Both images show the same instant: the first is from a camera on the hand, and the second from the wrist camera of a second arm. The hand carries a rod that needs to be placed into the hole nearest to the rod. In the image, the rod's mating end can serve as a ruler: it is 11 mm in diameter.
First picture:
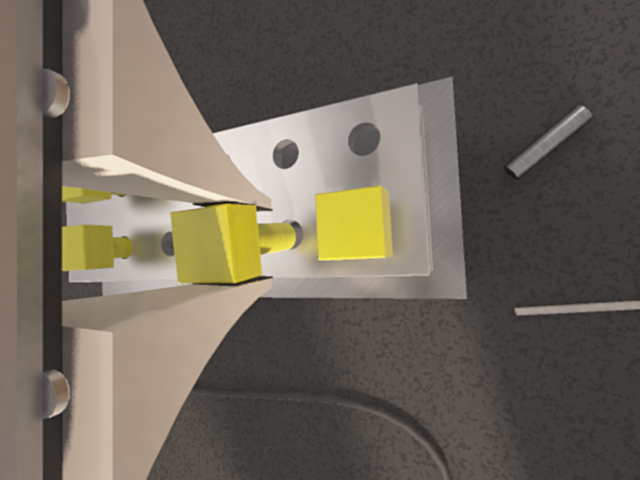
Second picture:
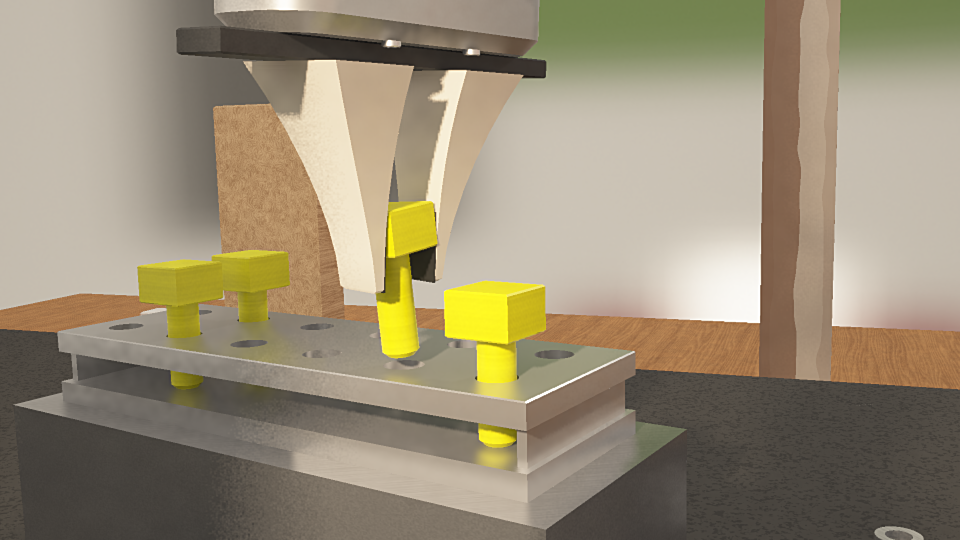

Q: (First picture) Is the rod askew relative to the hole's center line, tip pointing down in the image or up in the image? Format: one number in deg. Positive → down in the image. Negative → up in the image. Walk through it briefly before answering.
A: Tip at (285, 236)
30 mm back along its center line: (235, 241)
If it were straight, that would be at (237, 233)
The difference has a component of 8.2 px down in the image
At about 3.25 px/mm, that's 8.2 / 3.25 = 2.5 mm
Its rear end leans asin(2.5 / 30) = 5° that way, so its tip points up in the image
=> -5
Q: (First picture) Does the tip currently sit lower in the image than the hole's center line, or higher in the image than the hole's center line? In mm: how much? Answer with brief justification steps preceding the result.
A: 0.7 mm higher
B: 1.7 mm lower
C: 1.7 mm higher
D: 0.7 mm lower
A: Tip at (285, 236), hole at (289, 234)
Gap along the axis ≈ 3.3 mm
Pushed straight in, it lands at (289, 236)
Its miss has a component of 1.7 px down in the image
Scale that way ≈ 2.46 px/mm
Offset = 1.7 / 2.46 = 0.7 mm
=> D
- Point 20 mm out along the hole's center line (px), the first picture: (262, 232)
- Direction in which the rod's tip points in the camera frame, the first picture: [0.41, -0.08, 0.91]
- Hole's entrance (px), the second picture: (403, 364)
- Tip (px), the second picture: (401, 354)
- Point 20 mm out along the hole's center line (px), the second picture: (401, 298)
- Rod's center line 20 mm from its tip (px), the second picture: (393, 288)
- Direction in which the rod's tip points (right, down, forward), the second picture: [0.10, 0.98, 0.18]
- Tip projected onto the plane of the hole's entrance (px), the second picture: (401, 365)
